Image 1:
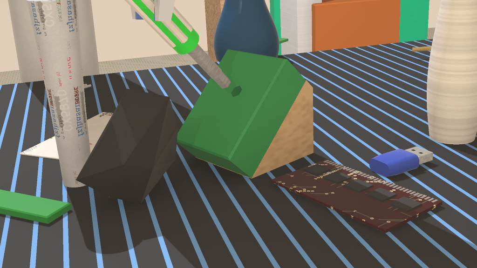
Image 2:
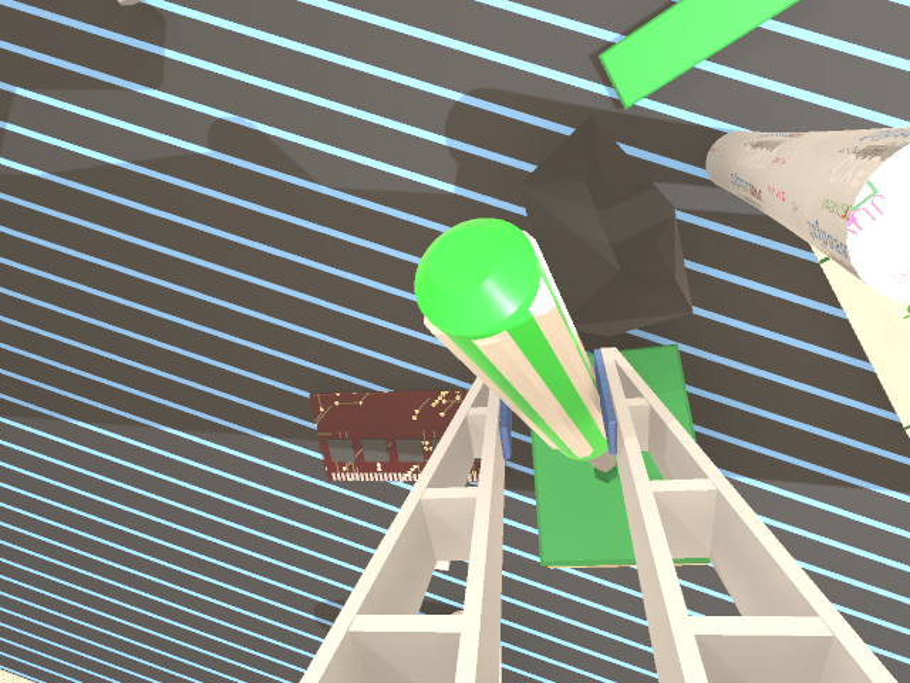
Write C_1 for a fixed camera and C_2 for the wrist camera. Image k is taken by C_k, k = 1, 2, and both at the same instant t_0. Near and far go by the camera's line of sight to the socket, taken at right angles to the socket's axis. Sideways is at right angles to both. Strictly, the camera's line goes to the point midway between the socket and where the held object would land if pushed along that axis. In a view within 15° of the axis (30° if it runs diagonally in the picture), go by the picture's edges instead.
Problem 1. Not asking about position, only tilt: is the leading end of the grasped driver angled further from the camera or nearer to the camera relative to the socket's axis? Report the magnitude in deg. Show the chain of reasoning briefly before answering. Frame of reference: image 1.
If it were straight, the grasped driver would be seen about 51° from end-on
It's seen about 46° from end-on
Its rear end leans 51 - 46 = 5° nearer to the camera, so its leading end points further from the camera
Final answer: further, 5°
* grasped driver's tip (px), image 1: (225, 83)
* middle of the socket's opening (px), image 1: (236, 91)
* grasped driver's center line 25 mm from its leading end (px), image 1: (200, 57)
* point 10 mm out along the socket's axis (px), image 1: (225, 81)
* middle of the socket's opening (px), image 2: (605, 470)
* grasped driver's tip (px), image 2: (604, 460)
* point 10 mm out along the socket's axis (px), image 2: (605, 464)
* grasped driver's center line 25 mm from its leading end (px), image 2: (590, 441)
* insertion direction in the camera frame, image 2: [0.26, 0.38, 0.89]
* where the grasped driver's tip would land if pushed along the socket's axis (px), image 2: (604, 466)
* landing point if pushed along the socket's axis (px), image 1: (235, 93)
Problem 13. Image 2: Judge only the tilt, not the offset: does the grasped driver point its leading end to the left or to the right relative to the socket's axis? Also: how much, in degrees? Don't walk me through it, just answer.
right, 6°
